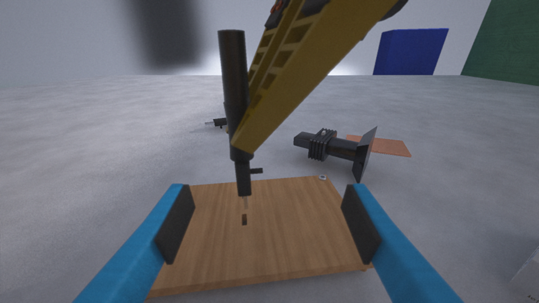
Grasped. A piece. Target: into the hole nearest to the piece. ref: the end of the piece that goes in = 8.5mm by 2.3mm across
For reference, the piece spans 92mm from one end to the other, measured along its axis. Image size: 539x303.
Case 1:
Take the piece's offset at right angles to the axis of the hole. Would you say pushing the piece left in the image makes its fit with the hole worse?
No
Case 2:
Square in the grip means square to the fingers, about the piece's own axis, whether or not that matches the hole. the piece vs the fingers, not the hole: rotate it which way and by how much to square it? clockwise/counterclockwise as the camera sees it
counterclockwise, 13°
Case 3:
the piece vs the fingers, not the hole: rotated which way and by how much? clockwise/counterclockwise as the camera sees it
clockwise, 13°
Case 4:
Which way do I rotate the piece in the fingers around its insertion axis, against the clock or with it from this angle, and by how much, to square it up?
Against the clock, 13°
